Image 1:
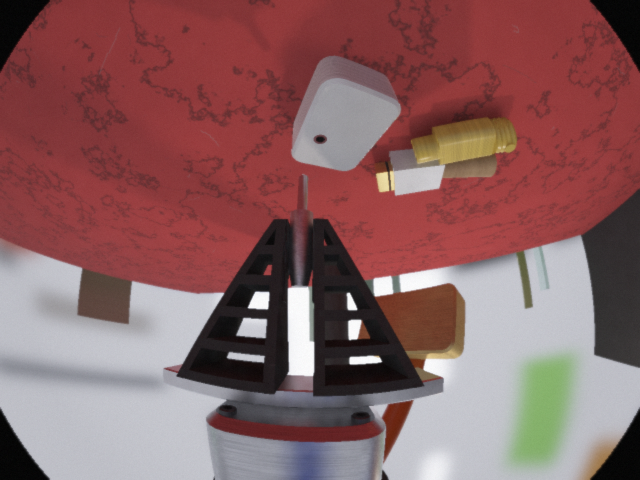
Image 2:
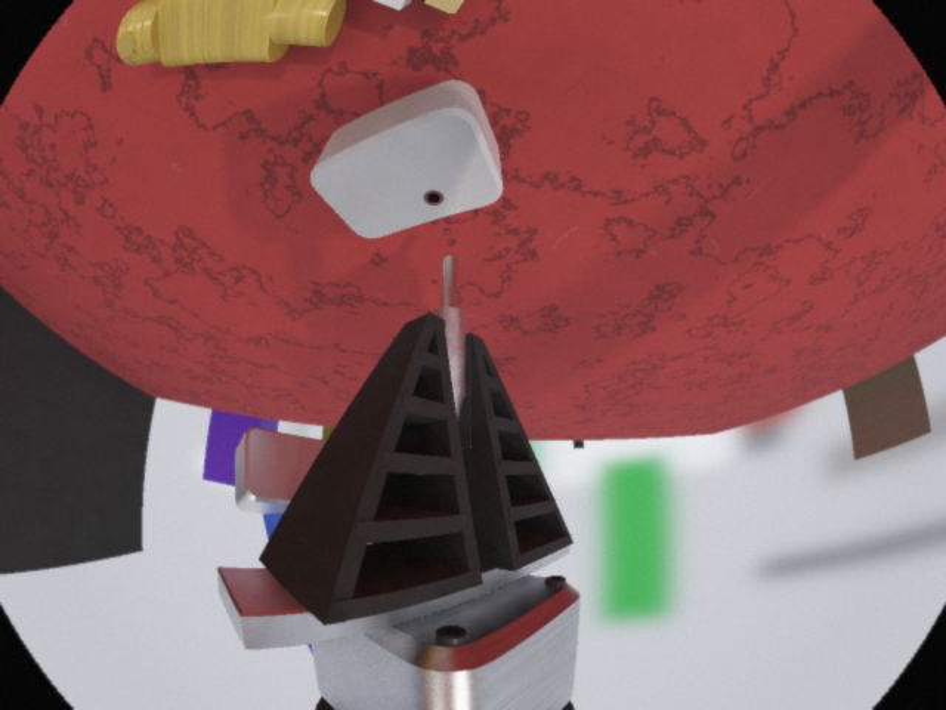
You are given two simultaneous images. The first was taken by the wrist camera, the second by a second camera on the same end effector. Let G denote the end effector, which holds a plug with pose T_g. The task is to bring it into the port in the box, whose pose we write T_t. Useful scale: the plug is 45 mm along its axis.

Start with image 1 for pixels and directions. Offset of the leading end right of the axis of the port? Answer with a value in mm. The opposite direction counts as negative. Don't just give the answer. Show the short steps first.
Leading end at x=303, y=176, port at x=320, y=139
Gap along the axis ≈ 20.8 mm
Pushed straight in, it lands at x=304, y=141
Its miss has a component of 16.0 px left
Scale that way ≈ 2.15 px/mm
Offset = 16.0 / 2.15 = 7.4 mm
So: -7.4
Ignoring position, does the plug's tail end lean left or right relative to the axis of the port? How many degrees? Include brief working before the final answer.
Leading end at x=303, y=176
30 mm back along its center line: x=300, y=244
If it were straight, that would be at x=302, y=244
The difference has a component of 2.0 px left
At about 2.77 px/mm, that's 2.0 / 2.77 = 0.7 mm
Its tail end leans asin(0.7 / 30) = 1° that way, so its leading end points right
So: 1° left
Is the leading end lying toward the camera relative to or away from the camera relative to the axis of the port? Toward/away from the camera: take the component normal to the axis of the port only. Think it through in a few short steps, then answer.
Image 1: leading end at x=303, y=176, port at x=320, y=139
Image 2: leading end at x=450, y=258, port at x=433, y=198
Let g be the gap along the axis, d the offset away from image 1's camera, and s the offset to the right in image 1
s ≈ -7.4 mm
In image 1 it looks 15.4 mm out along the axis: 0.71 g + 0.71 d + 0.03 s = 15.4
In image 2 it looks 16.5 mm out along the axis: 0.65 g - 0.57 d - 0.51 s = 16.5
Solving: g = 20.7 mm, d = 1.3 mm
So: Away
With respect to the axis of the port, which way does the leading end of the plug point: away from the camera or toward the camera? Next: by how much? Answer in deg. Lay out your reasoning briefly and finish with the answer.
Leading end at x=303, y=176
30 mm back along its center line: x=300, y=244
If it were straight, that would be at x=302, y=244
The difference has a component of 0.7 px toward the camera
At about 0.88 px/mm, that's 0.7 / 0.88 = 0.8 mm
Its tail end leans asin(0.8 / 30) = 2° that way, so its leading end points away from the camera
So: 2° away
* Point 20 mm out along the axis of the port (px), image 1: x=321, y=172
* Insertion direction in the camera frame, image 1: [-0.02, -0.94, 0.33]
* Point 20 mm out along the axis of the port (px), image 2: x=428, y=245
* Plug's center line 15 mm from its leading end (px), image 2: x=448, y=304
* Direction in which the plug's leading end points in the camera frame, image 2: [0.00, -0.93, 0.36]
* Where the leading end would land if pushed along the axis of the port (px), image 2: x=452, y=209
